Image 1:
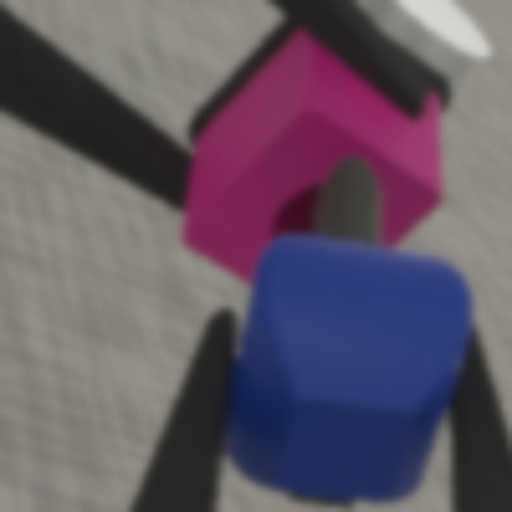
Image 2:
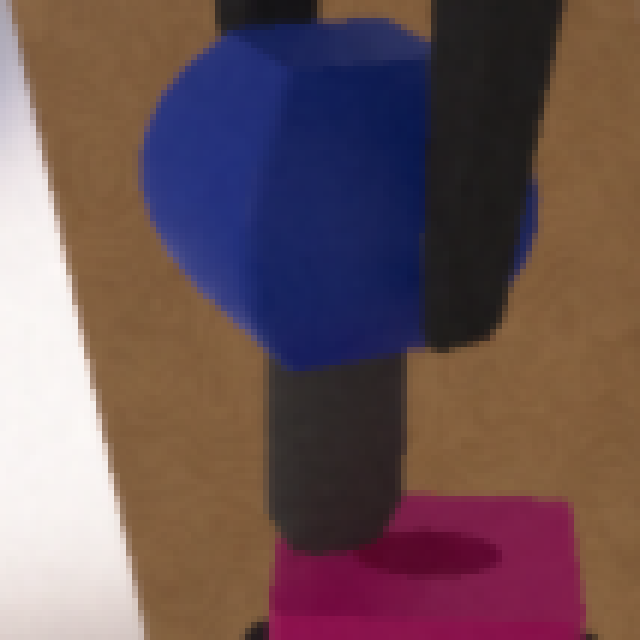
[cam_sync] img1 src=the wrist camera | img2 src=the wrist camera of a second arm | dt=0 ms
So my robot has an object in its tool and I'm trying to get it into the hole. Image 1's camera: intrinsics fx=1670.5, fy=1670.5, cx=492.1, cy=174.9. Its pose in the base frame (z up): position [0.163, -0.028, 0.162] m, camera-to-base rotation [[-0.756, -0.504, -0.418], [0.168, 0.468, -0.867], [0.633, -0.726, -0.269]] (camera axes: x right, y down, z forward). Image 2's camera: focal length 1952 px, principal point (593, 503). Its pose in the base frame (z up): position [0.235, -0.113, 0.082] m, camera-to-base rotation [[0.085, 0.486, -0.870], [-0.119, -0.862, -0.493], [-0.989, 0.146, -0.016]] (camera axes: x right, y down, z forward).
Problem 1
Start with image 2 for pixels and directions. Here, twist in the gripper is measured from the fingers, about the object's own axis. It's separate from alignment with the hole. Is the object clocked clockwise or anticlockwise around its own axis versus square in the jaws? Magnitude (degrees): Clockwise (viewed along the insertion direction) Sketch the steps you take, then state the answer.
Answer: Across its leading end, its midline runs from (289, 548) to (382, 526)
Square in the fingers, that would run from (293, 551) to (378, 523)
So it's rolled about 9° clockwise
Answer: 9° clockwise
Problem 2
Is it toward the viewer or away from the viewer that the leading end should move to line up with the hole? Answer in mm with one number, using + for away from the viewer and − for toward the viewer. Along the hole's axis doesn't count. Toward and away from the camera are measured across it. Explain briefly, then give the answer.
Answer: Image 2: leading end at (336, 537), hole at (428, 553)
Image 1: leading end at (348, 185), hole at (311, 219)
Let g be the gap along the axis, d the offset away from image 2's camera, and s the offset to the right in image 2
s ≈ -7.5 mm
In image 2 it looks 1.0 mm out along the axis: 0.86 g + 0.51 d + 0.01 s = 1.0
In image 1 it looks 3.9 mm across the axis (right is positive): 0.83 d - 0.56 s = 3.9
Solving: g = 1.5 mm, d = -0.4 mm
Answer: +0.4
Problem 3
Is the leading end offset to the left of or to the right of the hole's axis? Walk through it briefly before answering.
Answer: Leading end at (336, 537), hole at (428, 553)
Gap along the axis ≈ 1.6 mm
Pushed straight in, it lands at (336, 554)
Its miss has a component of 92.2 px to the left
Scale that way ≈ 12.29 px/mm
Offset = 92.2 / 12.29 = 7.5 mm
Answer: Left
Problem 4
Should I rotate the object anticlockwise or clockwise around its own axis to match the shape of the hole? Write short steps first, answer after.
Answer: Across its leading end, its midline runs from (289, 548) to (382, 526)
Matched to the hole, that would run from (284, 536) to (387, 538)
So it's rolled about 28° anticlockwise
Answer: Clockwise
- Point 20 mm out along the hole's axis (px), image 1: (303, 338)
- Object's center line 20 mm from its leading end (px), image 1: (346, 304)
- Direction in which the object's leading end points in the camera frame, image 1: [-0.06, -0.60, 0.80]
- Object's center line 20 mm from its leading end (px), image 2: (337, 308)
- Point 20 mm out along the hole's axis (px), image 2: (436, 330)
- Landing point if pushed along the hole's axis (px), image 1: (349, 177)
